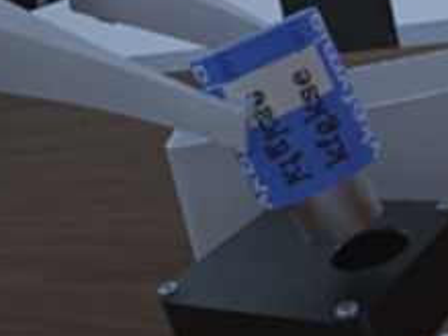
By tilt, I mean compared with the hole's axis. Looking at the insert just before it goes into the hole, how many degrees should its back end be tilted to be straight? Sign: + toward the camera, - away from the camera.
+8°

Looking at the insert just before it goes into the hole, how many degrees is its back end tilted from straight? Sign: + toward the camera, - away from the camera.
-8°

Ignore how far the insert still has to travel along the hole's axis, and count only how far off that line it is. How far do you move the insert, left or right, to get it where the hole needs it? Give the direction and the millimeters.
5.7 mm right

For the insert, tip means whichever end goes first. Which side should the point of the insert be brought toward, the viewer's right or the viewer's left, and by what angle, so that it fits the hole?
The viewer's left, 9°

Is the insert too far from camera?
No

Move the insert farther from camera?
Yes

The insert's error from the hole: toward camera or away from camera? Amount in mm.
Toward camera, 5.4 mm.
